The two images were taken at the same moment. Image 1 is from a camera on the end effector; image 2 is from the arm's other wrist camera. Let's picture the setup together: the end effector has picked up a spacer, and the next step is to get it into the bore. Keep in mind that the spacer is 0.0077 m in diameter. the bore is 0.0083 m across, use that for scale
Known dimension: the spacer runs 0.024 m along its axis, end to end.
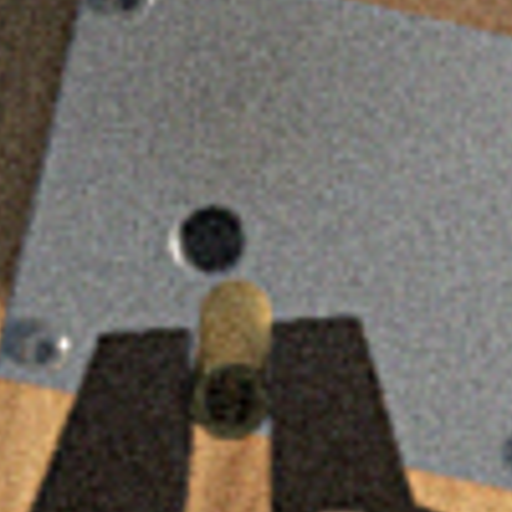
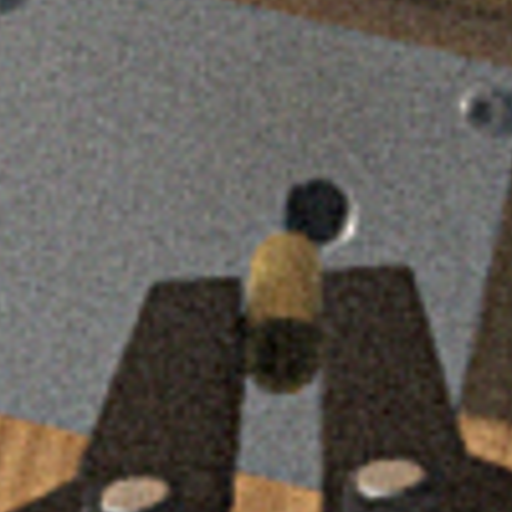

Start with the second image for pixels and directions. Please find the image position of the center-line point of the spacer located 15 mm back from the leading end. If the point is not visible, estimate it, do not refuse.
(284, 319)
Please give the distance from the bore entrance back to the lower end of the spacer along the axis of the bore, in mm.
22.6
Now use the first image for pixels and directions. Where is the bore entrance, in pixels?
(210, 241)
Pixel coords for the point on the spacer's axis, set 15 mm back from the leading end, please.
(232, 365)
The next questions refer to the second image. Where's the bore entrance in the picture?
(317, 213)
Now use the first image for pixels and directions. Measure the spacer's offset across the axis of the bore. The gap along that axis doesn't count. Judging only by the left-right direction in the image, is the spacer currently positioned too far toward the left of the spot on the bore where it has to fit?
No
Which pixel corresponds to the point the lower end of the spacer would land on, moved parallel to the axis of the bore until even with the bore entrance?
(235, 242)
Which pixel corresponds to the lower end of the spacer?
(235, 314)
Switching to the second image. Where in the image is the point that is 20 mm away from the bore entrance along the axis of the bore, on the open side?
(315, 263)
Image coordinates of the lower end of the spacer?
(286, 267)
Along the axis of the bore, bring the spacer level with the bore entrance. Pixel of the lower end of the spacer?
(292, 211)
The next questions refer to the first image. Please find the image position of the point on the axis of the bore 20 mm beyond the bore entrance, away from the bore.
(207, 303)
